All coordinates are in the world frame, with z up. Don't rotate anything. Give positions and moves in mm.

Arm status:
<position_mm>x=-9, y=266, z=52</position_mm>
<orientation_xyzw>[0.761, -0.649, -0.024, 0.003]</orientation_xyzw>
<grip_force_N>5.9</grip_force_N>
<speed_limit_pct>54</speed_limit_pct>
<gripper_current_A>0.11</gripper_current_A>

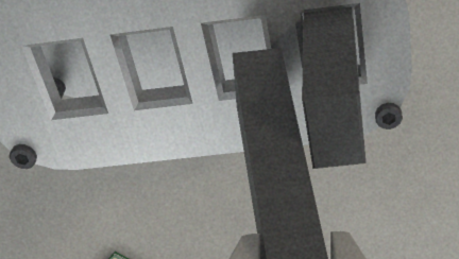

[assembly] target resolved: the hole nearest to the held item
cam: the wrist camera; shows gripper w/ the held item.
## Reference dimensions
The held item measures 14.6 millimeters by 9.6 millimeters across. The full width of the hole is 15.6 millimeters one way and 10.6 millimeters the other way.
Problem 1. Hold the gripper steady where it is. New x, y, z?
x=-9, y=266, z=52

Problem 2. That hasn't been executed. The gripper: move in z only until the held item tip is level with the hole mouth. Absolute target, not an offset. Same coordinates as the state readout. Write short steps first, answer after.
Now at x=-9, y=266, z=52
Move by x=0, y=0, z=-4
x: -9 + 0 = -9
y: 266 + 0 = 266
z: 52 - 4 = 48
Answer: x=-9, y=266, z=48
